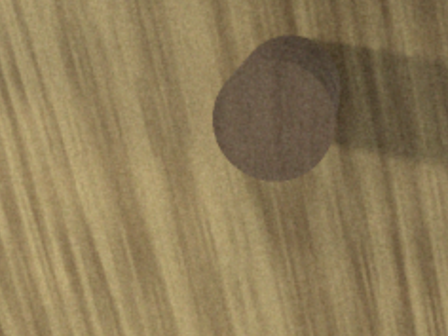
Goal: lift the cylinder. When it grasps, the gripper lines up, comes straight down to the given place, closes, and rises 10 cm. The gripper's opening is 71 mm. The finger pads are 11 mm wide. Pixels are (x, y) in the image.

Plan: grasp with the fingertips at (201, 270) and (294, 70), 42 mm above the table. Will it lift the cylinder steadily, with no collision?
No
